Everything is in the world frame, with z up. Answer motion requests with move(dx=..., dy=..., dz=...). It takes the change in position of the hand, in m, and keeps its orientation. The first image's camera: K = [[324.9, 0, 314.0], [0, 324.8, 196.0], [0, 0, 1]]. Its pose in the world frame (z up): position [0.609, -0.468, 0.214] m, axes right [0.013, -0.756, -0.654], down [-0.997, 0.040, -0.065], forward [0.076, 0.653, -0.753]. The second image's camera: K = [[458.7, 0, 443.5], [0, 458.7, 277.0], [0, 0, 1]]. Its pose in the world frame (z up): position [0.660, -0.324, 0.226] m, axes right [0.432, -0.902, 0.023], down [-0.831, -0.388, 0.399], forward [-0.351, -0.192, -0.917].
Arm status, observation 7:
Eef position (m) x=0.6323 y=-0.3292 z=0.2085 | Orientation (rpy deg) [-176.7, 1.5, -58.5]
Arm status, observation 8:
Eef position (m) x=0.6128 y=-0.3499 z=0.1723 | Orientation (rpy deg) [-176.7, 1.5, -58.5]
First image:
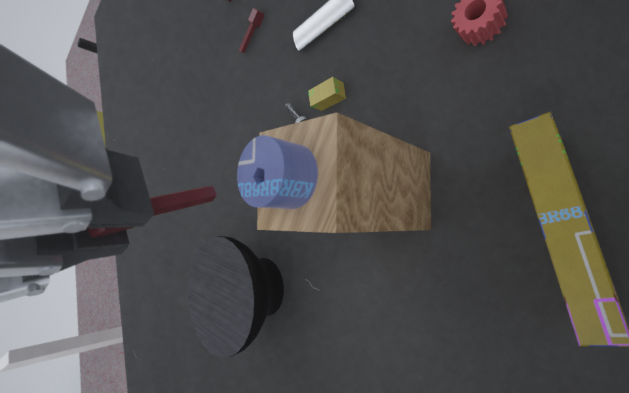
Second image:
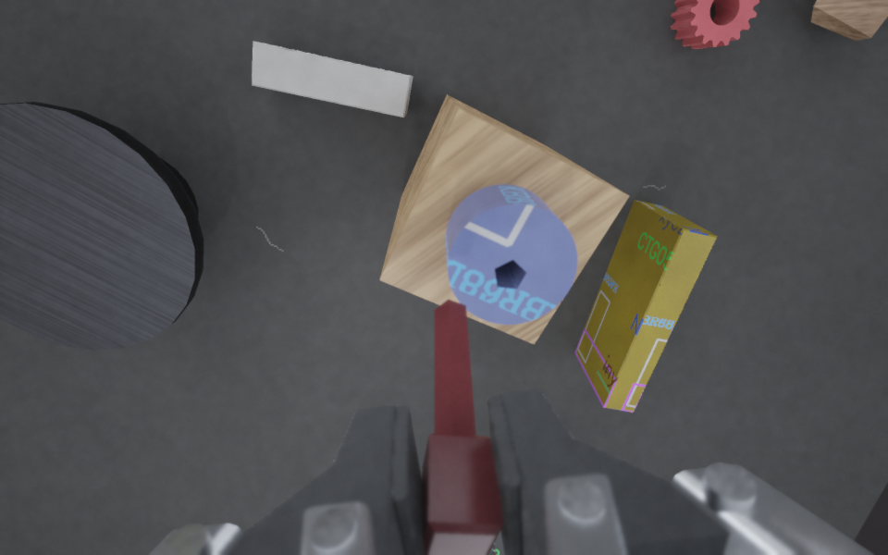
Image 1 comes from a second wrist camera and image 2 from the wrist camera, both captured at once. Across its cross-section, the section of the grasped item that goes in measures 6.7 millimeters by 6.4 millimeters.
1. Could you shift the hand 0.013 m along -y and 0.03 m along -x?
move(dx=-0.0300, dy=-0.0130, dz=0.0000)
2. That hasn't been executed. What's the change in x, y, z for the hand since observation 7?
x=-0.0195 y=-0.0207 z=-0.0362
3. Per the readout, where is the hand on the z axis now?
0.1723 m
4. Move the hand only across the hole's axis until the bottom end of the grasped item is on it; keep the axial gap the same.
move(dx=0.0078, dy=-0.0126, dz=0.0000)
